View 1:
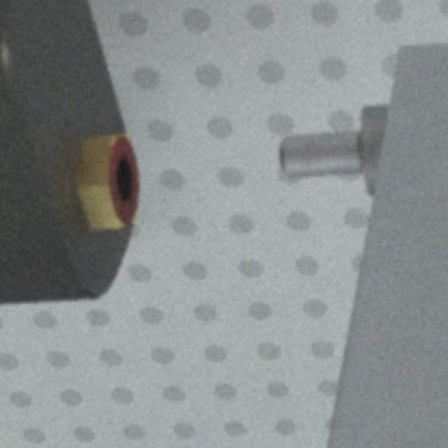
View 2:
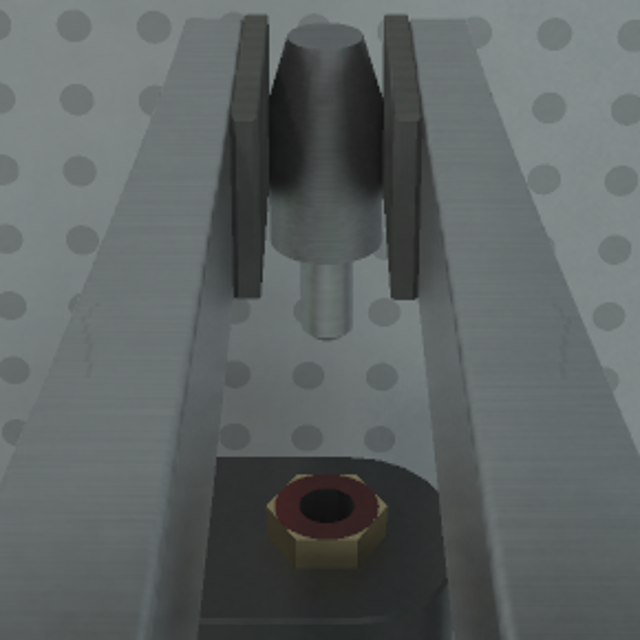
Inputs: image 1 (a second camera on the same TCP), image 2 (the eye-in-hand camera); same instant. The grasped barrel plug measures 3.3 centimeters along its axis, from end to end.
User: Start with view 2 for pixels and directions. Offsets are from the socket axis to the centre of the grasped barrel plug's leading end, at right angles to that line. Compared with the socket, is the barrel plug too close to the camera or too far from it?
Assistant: Too far
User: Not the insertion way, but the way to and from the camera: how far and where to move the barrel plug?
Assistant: 2.8 mm closer to the camera
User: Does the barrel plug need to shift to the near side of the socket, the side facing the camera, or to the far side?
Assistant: near
